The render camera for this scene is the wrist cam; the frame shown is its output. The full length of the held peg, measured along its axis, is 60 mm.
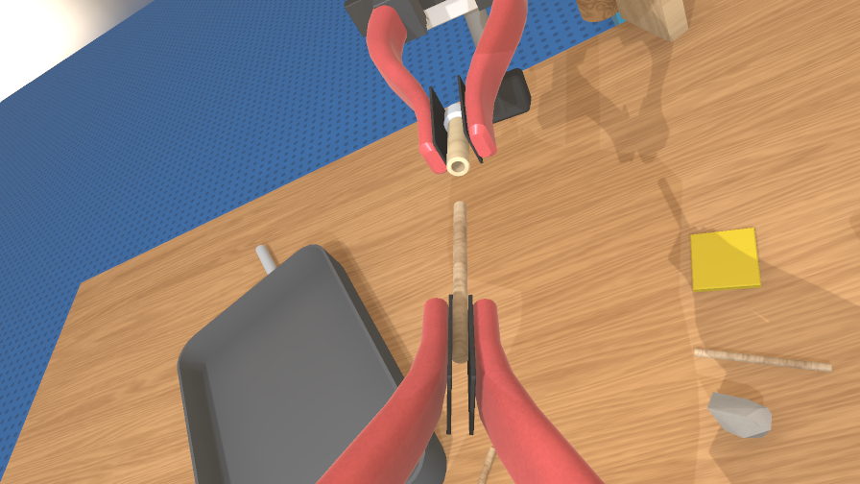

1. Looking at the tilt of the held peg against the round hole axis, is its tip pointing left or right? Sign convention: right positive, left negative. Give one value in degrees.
0

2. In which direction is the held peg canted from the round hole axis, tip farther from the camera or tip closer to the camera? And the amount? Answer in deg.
0°

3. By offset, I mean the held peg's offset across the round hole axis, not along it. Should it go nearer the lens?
Yes
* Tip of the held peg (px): [460, 206]
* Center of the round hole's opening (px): [458, 167]
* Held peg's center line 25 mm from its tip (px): [460, 259]
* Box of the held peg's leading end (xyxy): [453, 201, 466, 210]
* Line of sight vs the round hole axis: 35°
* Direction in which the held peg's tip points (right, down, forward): [0.04, -0.68, 0.74]
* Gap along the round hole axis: 20.6 mm
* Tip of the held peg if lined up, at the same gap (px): [458, 204]
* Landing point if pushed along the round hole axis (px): [460, 169]
